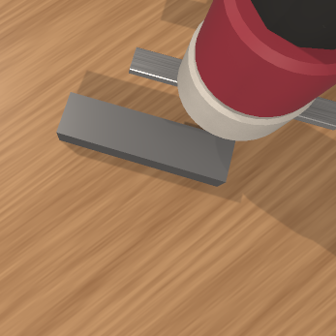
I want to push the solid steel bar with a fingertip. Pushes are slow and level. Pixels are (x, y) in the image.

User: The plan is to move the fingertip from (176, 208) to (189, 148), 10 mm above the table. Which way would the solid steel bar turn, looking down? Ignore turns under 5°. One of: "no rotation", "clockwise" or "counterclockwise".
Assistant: counterclockwise
